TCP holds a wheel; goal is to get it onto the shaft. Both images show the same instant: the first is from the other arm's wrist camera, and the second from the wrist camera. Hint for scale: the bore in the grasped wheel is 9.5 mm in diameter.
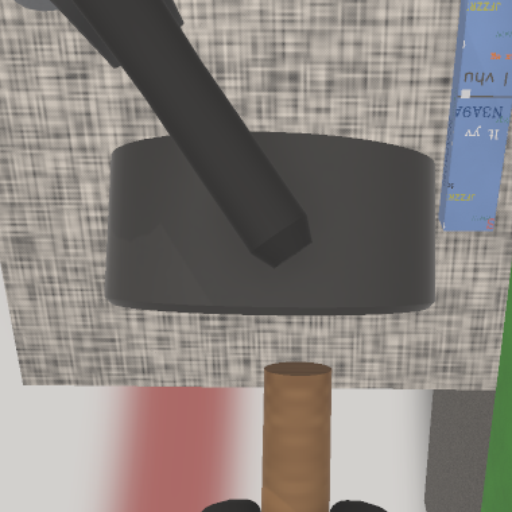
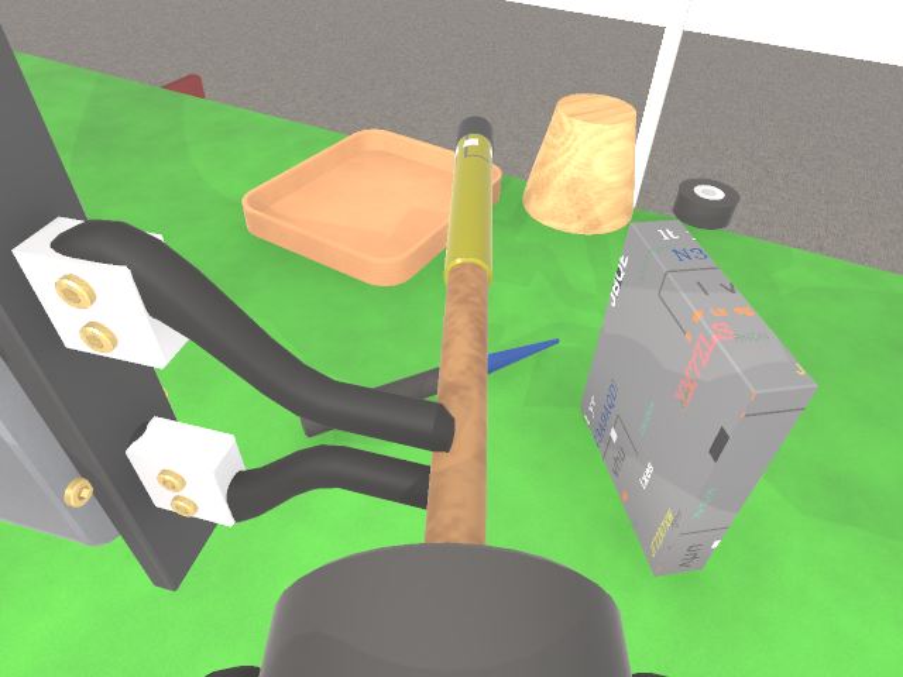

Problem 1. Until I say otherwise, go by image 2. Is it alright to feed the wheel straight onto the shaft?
No. Tilt the wheel's rear end 2.1° left, pivoting on its leading end. Shift the wheel 3.2 mm away from the camera. Then slide it straight on.
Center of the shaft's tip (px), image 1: (298, 368)
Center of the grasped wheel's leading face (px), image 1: (272, 303)
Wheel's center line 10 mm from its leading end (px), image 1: (274, 220)
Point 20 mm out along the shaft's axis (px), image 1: (301, 204)
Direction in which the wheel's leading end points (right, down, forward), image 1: [-0.02, 1.00, -0.09]
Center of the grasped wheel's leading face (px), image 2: (447, 626)
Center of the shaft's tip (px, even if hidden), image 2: (453, 573)
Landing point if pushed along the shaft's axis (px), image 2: (450, 561)
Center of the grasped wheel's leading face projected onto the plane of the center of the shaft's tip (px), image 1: (271, 368)
